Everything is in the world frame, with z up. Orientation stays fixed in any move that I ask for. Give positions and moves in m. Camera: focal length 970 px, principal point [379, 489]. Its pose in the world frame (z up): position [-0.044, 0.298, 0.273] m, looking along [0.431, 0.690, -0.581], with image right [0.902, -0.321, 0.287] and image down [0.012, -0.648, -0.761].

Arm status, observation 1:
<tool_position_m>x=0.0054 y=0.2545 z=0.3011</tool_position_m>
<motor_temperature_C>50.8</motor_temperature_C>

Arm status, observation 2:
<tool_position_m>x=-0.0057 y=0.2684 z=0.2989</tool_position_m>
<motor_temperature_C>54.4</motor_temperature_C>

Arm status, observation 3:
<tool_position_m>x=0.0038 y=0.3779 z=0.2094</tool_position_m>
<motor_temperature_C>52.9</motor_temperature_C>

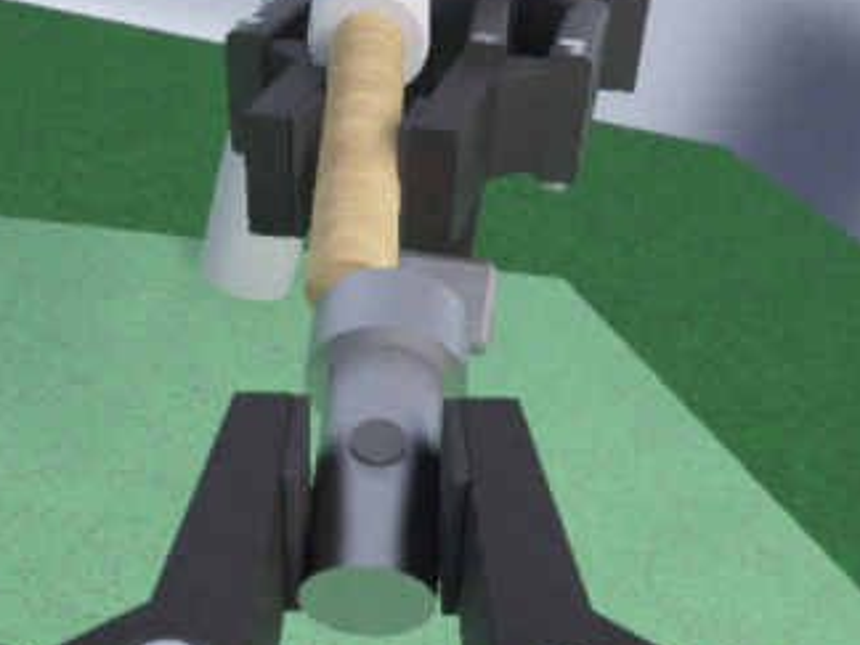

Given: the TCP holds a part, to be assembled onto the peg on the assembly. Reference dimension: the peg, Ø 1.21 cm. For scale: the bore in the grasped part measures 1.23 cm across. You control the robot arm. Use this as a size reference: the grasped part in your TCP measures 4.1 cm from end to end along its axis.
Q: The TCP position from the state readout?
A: x=0.0038 y=0.3779 z=0.2094
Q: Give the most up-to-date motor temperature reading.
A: 52.9 C
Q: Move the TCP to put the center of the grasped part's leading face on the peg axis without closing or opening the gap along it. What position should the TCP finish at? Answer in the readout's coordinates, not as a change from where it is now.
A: x=-0.0014 y=0.3796 z=0.2087
